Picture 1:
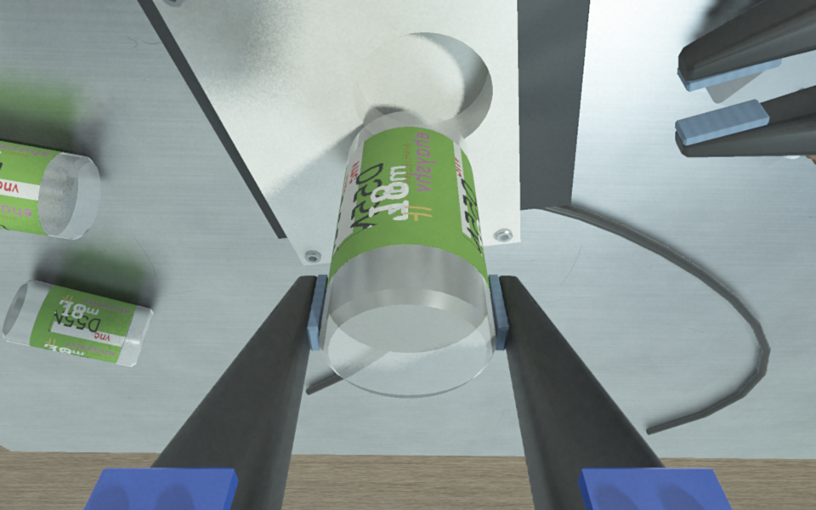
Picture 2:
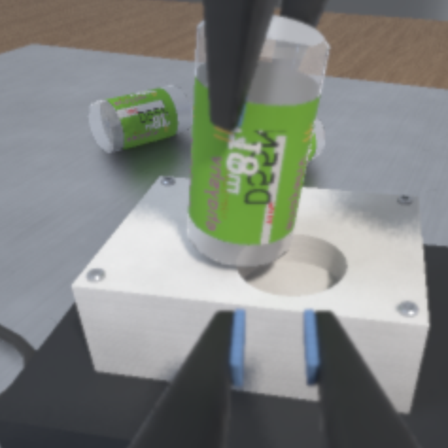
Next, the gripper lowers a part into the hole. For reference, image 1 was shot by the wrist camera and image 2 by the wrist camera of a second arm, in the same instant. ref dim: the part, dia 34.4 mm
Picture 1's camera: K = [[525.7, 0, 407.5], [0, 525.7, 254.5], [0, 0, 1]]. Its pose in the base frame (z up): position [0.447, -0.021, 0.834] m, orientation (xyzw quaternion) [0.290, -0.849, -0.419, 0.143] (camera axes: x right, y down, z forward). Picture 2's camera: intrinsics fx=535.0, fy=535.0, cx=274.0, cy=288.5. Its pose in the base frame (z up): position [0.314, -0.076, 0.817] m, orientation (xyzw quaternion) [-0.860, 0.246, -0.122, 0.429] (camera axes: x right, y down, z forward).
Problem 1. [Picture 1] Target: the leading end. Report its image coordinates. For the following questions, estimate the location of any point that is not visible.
(409, 162)
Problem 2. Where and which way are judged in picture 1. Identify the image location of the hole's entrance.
(422, 98)
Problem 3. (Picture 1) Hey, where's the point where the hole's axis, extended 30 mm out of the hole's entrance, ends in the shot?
(425, 181)
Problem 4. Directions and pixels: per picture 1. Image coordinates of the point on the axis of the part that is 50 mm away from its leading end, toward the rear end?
(408, 295)
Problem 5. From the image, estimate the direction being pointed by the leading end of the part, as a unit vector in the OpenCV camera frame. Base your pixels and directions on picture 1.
[0.01, -0.69, 0.72]
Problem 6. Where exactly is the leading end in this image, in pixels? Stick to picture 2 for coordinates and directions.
(239, 238)
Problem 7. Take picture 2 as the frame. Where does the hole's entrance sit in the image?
(291, 262)
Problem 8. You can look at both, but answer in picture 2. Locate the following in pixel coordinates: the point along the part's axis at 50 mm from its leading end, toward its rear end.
(257, 89)
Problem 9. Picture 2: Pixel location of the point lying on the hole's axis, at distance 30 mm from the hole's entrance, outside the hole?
(293, 176)
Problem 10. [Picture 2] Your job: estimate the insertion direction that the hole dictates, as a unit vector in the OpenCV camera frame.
[0.00, 0.80, 0.60]
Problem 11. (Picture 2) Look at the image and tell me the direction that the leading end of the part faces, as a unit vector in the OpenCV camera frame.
[-0.14, 0.76, 0.63]
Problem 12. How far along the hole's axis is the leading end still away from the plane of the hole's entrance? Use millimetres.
2.7 mm
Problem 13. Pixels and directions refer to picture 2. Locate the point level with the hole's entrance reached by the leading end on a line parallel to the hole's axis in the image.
(239, 245)
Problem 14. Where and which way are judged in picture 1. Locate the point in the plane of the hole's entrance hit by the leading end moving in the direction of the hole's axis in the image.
(409, 156)
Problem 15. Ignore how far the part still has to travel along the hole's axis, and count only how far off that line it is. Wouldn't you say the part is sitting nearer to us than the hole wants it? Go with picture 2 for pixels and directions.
No
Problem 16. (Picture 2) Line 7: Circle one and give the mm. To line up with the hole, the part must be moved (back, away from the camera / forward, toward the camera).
Forward, toward the camera, 10.4 mm
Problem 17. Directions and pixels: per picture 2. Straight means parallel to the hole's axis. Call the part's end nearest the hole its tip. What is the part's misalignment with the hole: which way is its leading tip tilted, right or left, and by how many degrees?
Left, 8 degrees
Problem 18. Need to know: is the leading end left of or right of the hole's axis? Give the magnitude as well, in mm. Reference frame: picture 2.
left, 17.0 mm
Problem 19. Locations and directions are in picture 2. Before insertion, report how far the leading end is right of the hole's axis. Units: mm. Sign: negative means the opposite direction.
-17.0
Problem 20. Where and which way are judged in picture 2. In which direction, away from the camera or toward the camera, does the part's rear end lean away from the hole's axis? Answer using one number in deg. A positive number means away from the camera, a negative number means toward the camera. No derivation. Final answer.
-3
